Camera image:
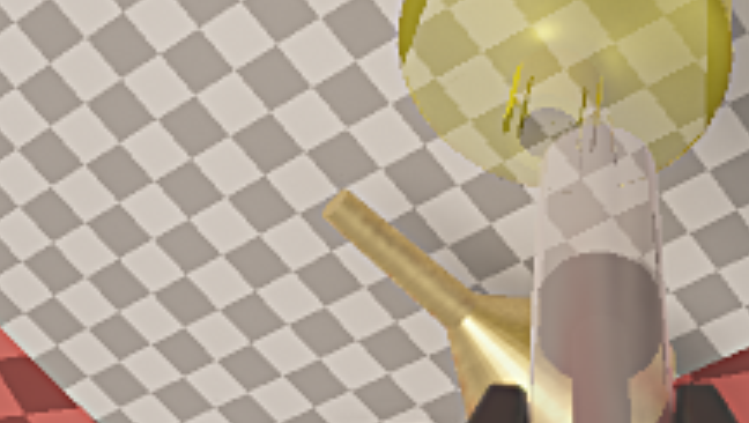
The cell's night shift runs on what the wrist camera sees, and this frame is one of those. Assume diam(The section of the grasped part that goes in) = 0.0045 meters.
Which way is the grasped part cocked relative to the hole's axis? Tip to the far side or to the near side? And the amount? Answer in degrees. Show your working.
If it were straight, the grasped part would be seen about 33° from end-on
It's seen about 30° from end-on
Its back end leans 33 - 30 = 3° to the near side, so its tip points to the far side
Answer: Far side, 3 deg

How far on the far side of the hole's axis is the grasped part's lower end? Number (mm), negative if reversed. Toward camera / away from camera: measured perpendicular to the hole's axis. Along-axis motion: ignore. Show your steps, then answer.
Tip at (596, 118), hole at (549, 134)
Gap along the axis ≈ 0.5 mm
Pushed straight in, it lands at (596, 116)
Its miss has a component of 25.0 px to the near side
Scale that way ≈ 6.66 px/mm
Offset = 25.0 / 6.66 = 3.8 mm
Answer: -3.8

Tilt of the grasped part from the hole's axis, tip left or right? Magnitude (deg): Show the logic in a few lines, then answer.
Tip at (596, 118)
50 mm back along its center line: (600, 375)
If it were straight, that would be at (560, 393)
The difference has a component of 36.6 px right
At about 10.36 px/mm, that's 36.6 / 10.36 = 3.5 mm
Its back end leans asin(3.5 / 50) = 4° that way, so its tip points left
Answer: Left, 4 deg

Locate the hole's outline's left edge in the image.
(518, 129)

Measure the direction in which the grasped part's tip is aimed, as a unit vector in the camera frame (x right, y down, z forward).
[0.00, -0.47, 0.88]
